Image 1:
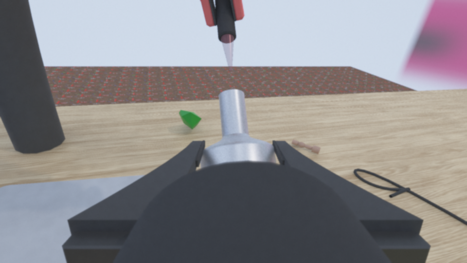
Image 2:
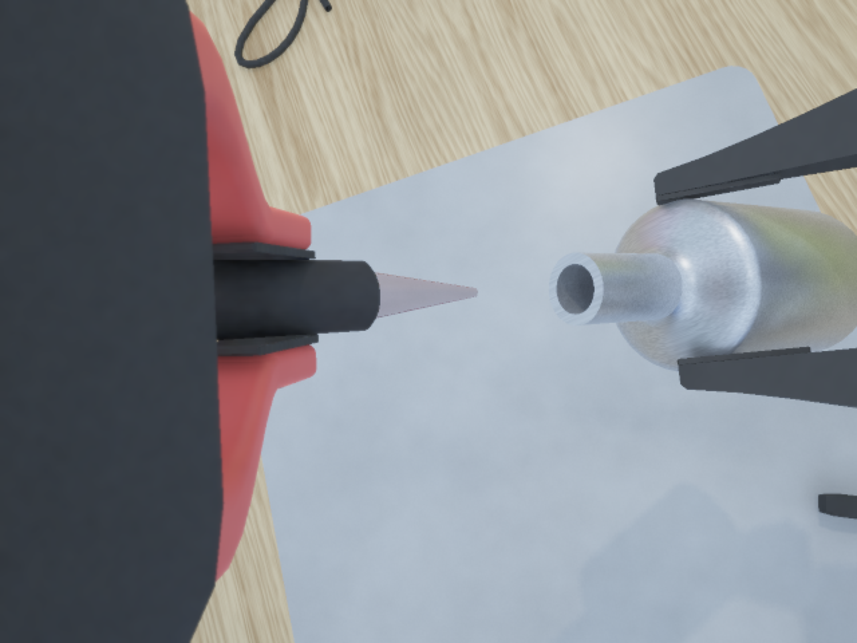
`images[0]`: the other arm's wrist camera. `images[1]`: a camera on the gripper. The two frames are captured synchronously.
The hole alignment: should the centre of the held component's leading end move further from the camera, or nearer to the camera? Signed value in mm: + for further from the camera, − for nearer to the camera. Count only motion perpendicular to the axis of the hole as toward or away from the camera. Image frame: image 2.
-8
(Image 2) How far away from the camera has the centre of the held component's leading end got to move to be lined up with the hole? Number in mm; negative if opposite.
-8
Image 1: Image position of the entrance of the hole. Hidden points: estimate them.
[231, 95]
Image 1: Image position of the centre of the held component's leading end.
[230, 70]
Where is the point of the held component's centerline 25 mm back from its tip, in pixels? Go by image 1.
[227, 41]
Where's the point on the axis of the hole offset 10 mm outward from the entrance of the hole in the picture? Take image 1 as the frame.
[230, 81]
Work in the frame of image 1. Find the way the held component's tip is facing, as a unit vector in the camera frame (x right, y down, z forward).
[0.09, 0.96, -0.27]
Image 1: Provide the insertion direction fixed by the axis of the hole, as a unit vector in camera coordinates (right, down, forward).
[0.09, 0.96, -0.27]
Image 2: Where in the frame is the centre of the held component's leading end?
[475, 292]
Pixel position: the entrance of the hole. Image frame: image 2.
[574, 289]
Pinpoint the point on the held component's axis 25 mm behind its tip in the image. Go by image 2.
[376, 295]
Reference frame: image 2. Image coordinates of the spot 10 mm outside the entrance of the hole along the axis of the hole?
[543, 290]
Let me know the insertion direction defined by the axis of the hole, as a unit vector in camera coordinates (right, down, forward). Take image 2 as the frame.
[0.83, -0.04, 0.56]
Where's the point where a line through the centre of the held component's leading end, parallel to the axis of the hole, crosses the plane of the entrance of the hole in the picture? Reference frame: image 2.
[549, 290]
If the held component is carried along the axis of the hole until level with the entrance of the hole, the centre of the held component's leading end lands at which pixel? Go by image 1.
[233, 99]
